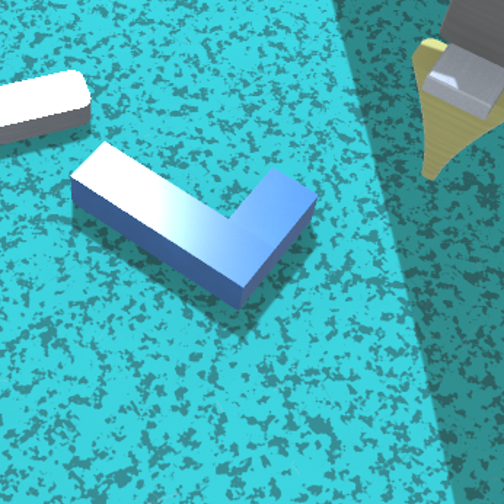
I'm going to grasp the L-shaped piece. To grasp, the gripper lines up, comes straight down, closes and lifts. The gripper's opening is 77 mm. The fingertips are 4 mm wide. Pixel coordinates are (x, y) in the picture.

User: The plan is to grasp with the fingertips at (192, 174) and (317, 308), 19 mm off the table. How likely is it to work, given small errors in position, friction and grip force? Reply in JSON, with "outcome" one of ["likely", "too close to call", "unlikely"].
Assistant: {"outcome": "too close to call"}
